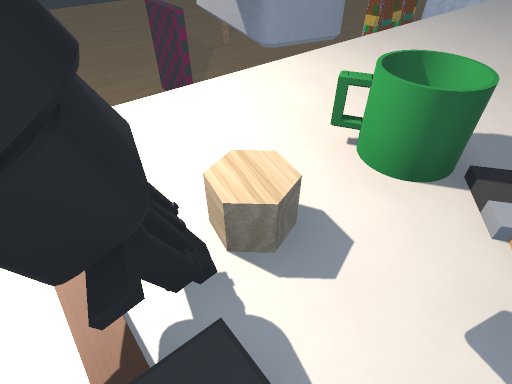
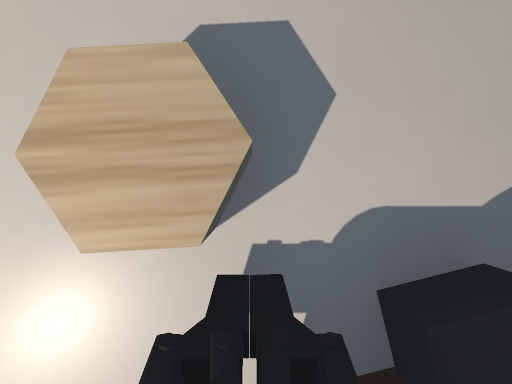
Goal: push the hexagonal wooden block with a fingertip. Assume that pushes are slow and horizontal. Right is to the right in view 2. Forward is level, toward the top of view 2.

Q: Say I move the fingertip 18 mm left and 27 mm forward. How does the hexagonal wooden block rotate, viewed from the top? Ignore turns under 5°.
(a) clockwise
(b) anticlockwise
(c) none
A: c

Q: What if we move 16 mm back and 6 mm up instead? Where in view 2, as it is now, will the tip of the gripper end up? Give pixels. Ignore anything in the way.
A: (249, 340)

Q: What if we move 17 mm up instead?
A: (249, 303)
